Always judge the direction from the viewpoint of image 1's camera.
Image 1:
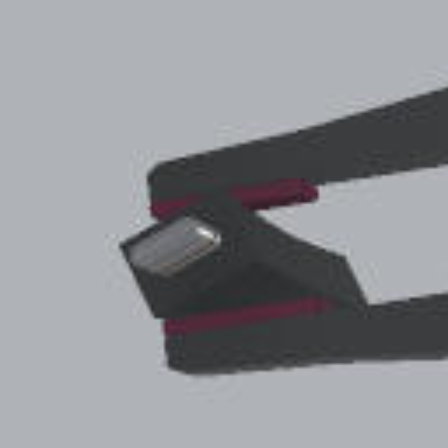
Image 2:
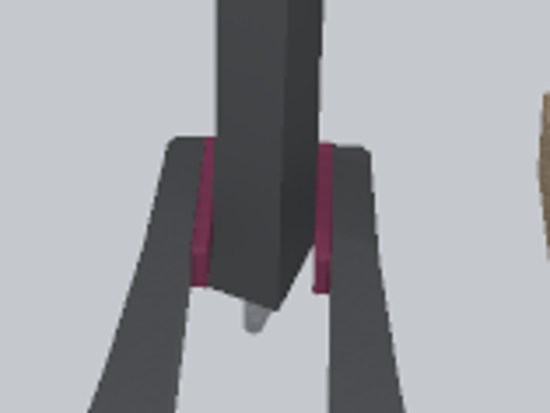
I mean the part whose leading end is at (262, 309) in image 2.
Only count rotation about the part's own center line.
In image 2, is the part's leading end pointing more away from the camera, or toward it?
Away
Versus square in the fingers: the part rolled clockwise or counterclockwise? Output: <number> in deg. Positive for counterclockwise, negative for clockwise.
+20
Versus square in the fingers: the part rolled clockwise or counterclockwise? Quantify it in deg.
Counterclockwise, 20°
